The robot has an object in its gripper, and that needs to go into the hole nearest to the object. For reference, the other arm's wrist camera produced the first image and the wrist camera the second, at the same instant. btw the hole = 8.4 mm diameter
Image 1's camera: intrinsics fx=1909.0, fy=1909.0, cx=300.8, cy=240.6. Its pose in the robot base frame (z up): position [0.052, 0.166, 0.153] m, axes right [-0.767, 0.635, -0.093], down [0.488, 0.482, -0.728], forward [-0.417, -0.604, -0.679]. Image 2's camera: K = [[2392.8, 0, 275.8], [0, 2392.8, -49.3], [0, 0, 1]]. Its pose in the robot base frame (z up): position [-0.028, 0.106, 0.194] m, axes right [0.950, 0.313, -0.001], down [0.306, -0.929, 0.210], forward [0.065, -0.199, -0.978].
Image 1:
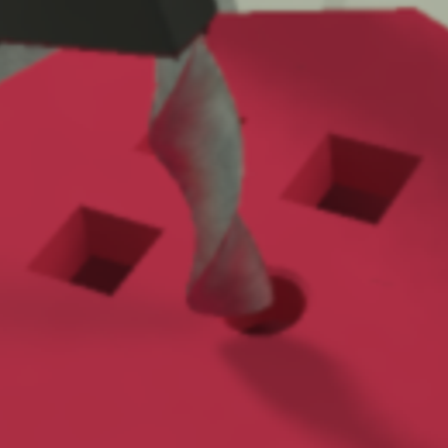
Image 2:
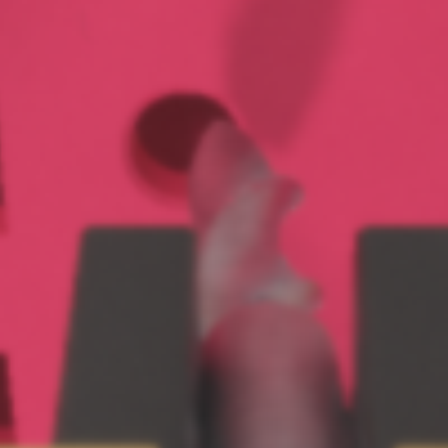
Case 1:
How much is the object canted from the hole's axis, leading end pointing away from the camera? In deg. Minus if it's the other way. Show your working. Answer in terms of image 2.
If it were straight, the object would be seen about 17° from end-on
It's seen about 17° from end-on
Its rear end leans 17 - 17 = 0°
Final answer: 0
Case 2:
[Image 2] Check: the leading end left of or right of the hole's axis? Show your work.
Leading end at [242, 168], hole at [185, 147]
Gap along the axis ≈ 3.5 mm
Pushed straight in, it lands at [243, 154]
Its miss has a component of 58.3 px right
Scale that way ≈ 13.58 px/mm
Offset = 58.3 / 13.58 = 4.3 mm
Final answer: Right
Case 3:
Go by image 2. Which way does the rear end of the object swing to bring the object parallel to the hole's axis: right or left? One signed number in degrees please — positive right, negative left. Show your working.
Leading end at [242, 168]
30 mm back along its center line: [260, 315]
If it were straight, that would be at [235, 317]
The difference has a component of 25.2 px right
At about 16.66 px/mm, that's 25.2 / 16.66 = 1.5 mm
Its rear end leans asin(1.5 / 30) = 3° that way, so its leading end points left
Final answer: -3
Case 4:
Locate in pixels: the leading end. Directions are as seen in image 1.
[230, 301]
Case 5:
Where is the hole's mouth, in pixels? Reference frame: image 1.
[263, 300]
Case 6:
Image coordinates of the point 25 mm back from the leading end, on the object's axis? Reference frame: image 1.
[187, 103]
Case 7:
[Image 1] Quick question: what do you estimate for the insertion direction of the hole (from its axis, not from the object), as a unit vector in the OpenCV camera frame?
[0.09, 0.73, 0.68]
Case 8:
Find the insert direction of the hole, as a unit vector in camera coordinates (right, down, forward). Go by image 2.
[0.00, -0.21, 0.98]
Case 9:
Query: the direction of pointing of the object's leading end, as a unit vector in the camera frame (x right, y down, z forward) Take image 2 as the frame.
[-0.05, -0.21, 0.98]
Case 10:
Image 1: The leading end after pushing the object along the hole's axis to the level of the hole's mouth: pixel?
[234, 327]
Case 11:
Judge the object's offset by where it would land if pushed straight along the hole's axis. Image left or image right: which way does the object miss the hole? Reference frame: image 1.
Image left
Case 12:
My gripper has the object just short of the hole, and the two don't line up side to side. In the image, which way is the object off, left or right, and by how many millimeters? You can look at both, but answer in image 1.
Left, 3.1 mm
